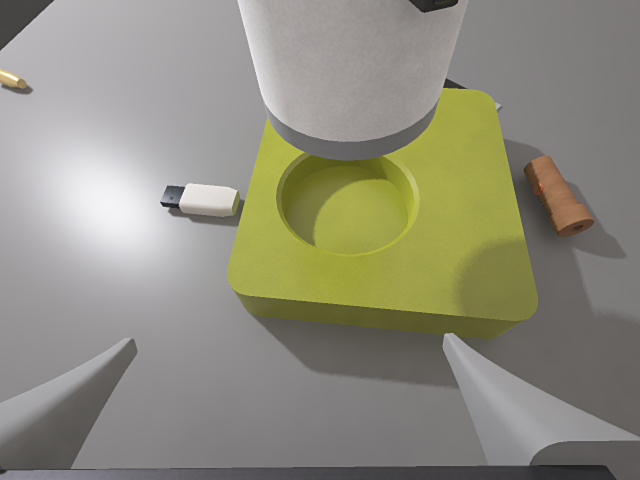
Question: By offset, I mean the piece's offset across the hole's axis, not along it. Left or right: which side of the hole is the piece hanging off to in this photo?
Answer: left

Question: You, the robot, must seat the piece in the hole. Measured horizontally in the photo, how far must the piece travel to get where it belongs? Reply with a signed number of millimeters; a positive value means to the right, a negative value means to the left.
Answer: +1.7 mm

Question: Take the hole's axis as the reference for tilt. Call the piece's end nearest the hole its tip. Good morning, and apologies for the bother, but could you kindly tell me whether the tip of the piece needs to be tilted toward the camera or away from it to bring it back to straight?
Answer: Toward

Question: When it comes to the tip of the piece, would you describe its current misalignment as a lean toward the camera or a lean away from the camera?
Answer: Away

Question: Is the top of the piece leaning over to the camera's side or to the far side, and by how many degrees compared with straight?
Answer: To the camera's side, 2 degrees.

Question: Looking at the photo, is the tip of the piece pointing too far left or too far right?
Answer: It's pointing too far right.

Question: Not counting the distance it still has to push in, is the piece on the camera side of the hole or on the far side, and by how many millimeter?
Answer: On the camera side, 3.8 mm.

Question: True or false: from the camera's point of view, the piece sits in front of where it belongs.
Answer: True

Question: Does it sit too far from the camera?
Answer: No.
